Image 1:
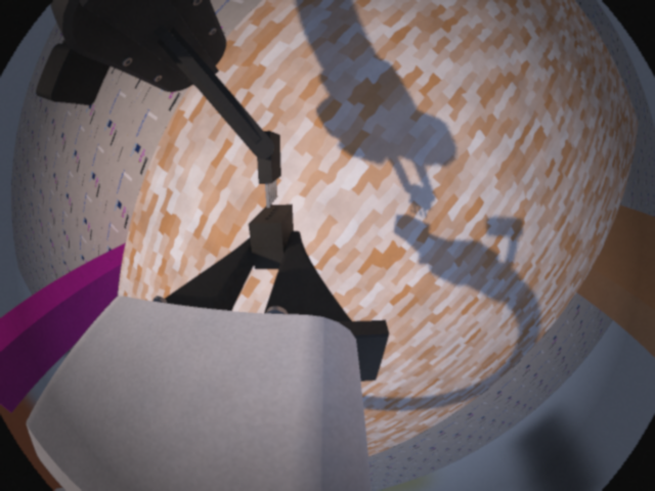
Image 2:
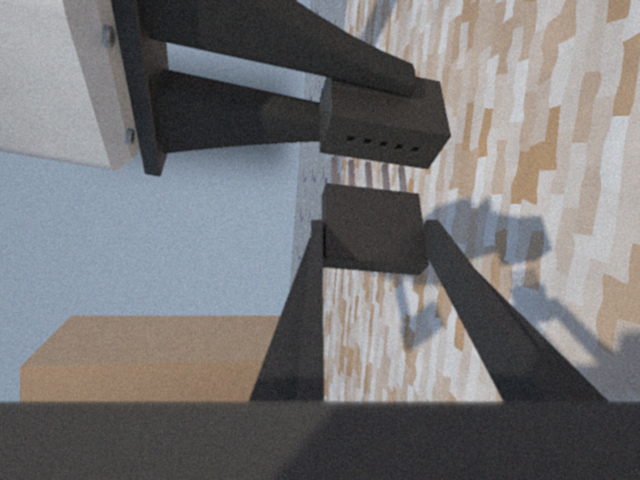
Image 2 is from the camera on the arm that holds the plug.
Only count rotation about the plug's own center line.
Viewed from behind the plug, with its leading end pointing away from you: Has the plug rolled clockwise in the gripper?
yes

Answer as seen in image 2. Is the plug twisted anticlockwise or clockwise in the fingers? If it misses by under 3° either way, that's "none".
clockwise

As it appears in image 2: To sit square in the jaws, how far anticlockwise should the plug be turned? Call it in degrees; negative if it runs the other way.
+10.4
